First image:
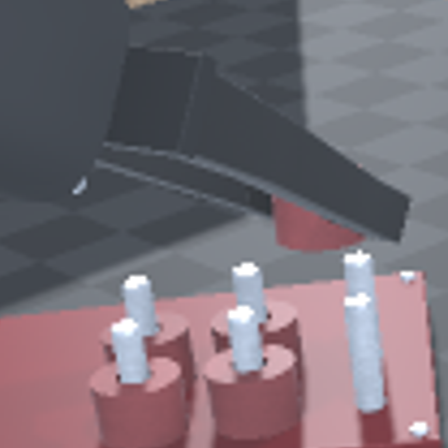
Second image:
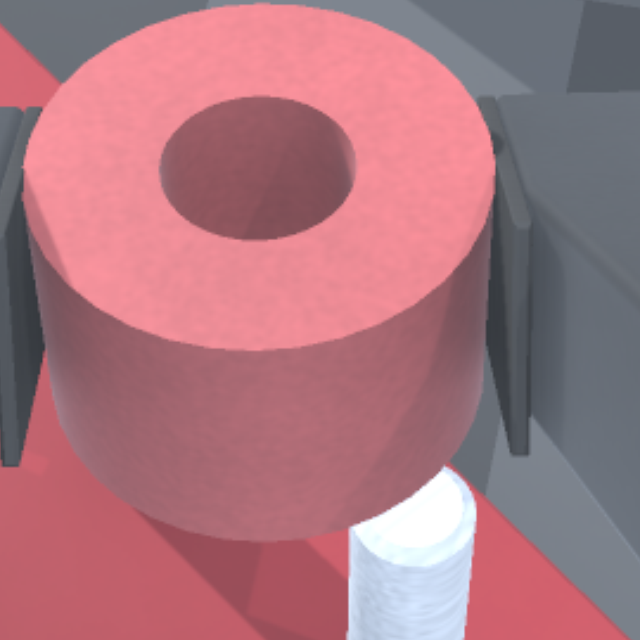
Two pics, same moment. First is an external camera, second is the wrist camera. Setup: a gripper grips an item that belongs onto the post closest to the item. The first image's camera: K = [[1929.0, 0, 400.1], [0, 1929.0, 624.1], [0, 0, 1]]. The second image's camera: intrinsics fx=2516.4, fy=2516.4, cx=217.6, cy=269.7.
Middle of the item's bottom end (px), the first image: x=323, y=237
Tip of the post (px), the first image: x=357, y=300
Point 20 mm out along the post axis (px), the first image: x=349, y=233
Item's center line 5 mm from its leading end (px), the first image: x=321, y=219
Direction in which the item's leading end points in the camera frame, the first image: [0.06, 0.88, 0.47]
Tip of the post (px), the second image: x=413, y=504
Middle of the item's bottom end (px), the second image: x=267, y=366
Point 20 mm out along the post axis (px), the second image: x=424, y=336
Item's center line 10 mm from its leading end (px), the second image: x=262, y=259
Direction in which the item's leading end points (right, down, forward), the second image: [0.04, 0.65, 0.76]
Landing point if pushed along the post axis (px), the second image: x=271, y=512
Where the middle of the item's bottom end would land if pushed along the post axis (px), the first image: x=330, y=295
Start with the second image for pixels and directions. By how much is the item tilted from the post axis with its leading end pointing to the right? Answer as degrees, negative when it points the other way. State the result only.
+1
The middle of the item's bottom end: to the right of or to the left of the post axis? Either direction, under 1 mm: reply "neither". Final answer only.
Left
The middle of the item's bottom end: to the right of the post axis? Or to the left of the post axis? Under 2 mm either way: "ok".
Left
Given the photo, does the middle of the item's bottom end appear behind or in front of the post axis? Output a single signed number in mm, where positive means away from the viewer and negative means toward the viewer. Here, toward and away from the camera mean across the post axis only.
-0.9
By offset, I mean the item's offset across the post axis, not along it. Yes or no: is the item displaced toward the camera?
Yes
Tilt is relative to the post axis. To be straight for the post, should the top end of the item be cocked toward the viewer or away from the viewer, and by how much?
Toward the viewer, 5°
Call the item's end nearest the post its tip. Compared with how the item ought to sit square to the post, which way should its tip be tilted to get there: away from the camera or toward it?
Away from the camera
